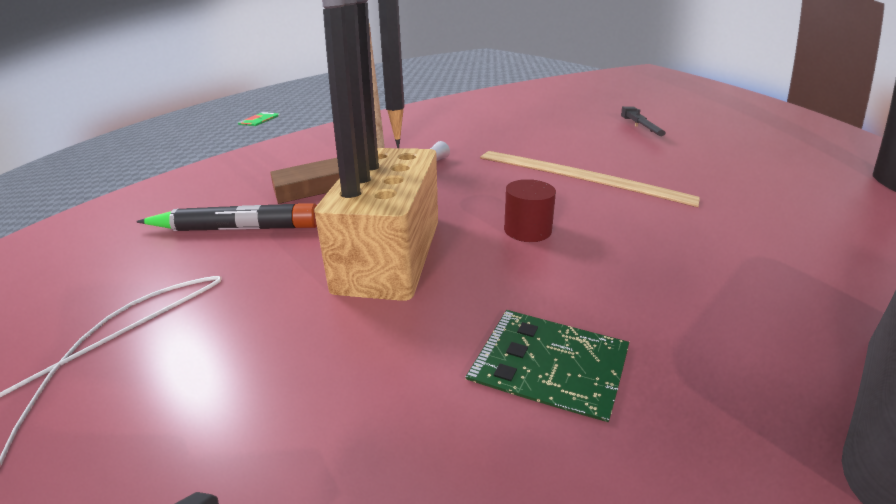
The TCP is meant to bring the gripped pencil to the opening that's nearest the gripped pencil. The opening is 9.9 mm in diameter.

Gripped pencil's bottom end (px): x=398, y=148
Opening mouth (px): x=393, y=179
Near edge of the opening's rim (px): x=393, y=183
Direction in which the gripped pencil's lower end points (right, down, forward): [0.03, 0.83, 0.55]
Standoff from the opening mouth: 1.61 cm
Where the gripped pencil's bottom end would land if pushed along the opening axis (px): x=400, y=178
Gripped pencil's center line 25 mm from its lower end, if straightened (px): x=395, y=99
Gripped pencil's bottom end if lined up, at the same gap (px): x=391, y=149
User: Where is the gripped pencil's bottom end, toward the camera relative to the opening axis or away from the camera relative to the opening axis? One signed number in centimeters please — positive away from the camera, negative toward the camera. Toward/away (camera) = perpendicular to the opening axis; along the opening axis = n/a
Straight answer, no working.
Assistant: 0.14
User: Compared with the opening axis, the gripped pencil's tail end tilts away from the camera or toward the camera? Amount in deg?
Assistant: 1 degree toward
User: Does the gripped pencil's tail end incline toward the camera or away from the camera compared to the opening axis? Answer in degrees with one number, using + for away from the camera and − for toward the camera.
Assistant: -1
